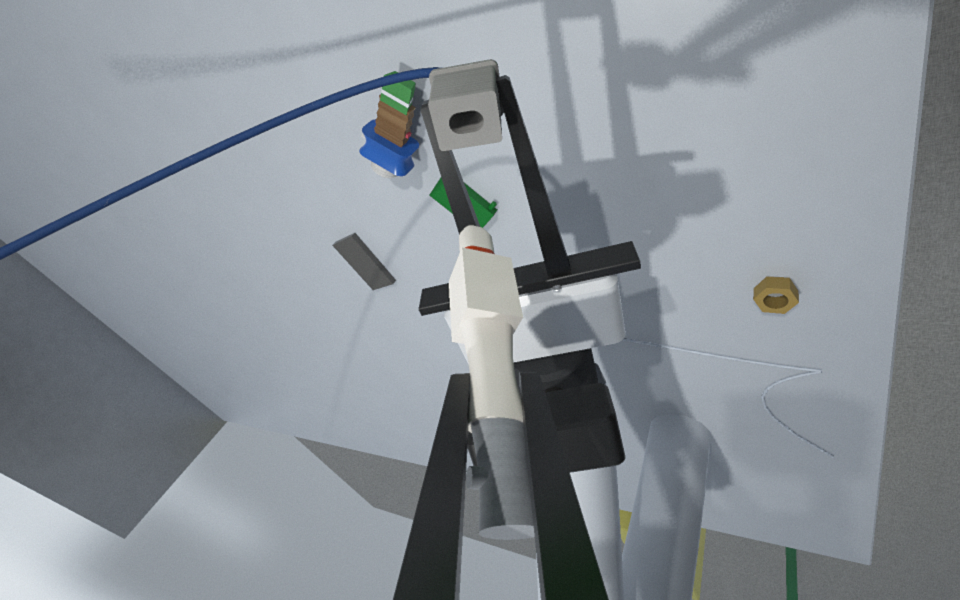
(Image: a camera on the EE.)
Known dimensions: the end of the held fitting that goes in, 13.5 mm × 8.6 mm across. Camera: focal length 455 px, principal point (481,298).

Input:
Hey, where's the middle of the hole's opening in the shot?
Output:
(466,122)
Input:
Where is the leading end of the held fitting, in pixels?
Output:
(474,232)
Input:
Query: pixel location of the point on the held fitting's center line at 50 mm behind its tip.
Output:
(486,325)
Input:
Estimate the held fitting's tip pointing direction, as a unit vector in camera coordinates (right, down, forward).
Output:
[-0.09, -0.71, 0.70]
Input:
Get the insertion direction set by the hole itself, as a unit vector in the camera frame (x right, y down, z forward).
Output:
[0.00, -0.74, 0.67]
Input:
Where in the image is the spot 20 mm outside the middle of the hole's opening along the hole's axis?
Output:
(465,149)
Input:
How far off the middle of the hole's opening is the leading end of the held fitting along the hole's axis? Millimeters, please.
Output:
27.3 mm
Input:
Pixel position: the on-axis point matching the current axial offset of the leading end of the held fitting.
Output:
(464,160)
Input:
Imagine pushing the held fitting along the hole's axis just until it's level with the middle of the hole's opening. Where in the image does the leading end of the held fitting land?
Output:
(475,192)
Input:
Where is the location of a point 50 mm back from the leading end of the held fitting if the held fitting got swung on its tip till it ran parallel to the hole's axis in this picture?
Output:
(473,330)
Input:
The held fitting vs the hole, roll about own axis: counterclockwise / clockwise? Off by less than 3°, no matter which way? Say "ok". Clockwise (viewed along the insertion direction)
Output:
Clockwise
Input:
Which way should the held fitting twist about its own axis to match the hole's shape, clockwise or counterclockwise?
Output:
Counterclockwise
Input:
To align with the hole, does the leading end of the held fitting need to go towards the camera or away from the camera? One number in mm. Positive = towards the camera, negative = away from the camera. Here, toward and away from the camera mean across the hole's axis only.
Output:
32.1
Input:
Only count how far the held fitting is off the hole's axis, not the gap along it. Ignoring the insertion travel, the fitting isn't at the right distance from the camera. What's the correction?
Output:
Bring it closer to the camera.
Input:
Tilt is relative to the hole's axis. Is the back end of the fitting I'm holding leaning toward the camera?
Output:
Yes.
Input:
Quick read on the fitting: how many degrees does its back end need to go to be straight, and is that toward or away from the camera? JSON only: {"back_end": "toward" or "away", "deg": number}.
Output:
{"back_end": "away", "deg": 3}
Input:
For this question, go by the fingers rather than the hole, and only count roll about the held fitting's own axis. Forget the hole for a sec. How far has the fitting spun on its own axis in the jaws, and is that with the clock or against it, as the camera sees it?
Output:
21 degrees with the clock
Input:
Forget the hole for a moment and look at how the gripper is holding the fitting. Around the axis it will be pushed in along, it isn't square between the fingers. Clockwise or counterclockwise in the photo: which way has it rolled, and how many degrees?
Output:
clockwise, 21 degrees
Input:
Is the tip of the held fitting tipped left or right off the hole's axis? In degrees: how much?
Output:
Left, 5°
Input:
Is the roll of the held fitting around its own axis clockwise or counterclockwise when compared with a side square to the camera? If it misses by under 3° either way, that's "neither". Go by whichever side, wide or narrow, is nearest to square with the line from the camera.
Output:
Clockwise
